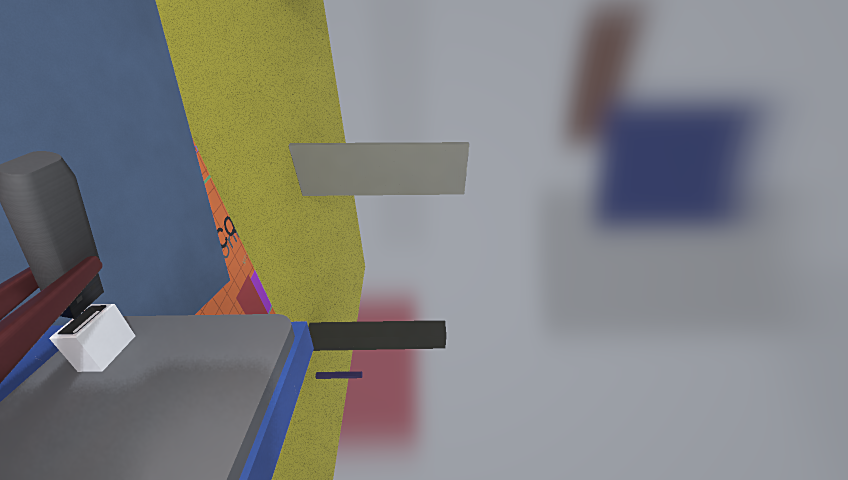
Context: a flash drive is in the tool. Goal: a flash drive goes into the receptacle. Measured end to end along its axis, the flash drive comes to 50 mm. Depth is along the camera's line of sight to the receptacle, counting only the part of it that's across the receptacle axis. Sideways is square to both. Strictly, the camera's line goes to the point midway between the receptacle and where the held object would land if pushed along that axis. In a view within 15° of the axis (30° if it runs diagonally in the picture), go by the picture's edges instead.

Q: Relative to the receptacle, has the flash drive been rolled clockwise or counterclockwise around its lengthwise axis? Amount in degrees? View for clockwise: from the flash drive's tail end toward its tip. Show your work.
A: Across its tip, its midline runs from [66, 318] to [97, 290]
Matched to the receptacle, that would run from [66, 318] to [97, 290]
So it's rolled about 0°
=> 0 degrees
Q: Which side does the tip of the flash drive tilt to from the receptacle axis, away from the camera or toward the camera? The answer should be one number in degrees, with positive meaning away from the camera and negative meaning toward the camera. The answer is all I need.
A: 18
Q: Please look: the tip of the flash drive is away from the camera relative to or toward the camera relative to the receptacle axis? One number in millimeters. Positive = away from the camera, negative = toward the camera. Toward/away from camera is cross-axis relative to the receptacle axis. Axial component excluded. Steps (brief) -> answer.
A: Tip at [82, 303], receptacle at [83, 319]
Gap along the axis ≈ 7.2 mm
Pushed straight in, it lands at [94, 319]
Its miss has a component of 5.3 px toward the camera
Scale that way ≈ 1.58 px/mm
Offset = 5.3 / 1.58 = 3.4 mm
=> -3.4
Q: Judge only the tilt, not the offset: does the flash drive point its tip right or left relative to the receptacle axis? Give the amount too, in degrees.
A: 8 degrees left
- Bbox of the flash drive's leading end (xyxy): [57, 288, 104, 319]
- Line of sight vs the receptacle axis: 60 degrees
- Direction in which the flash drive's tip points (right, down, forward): [-0.33, 0.76, 0.56]
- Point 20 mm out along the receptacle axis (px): [47, 270]
